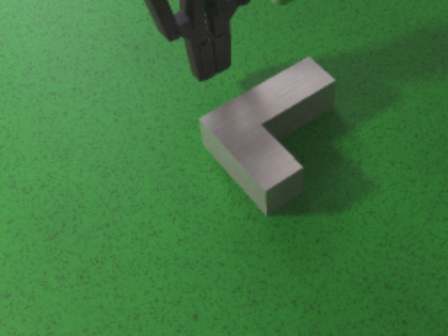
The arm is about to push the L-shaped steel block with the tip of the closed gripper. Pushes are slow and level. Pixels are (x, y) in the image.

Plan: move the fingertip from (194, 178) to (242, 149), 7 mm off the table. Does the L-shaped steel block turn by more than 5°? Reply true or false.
false
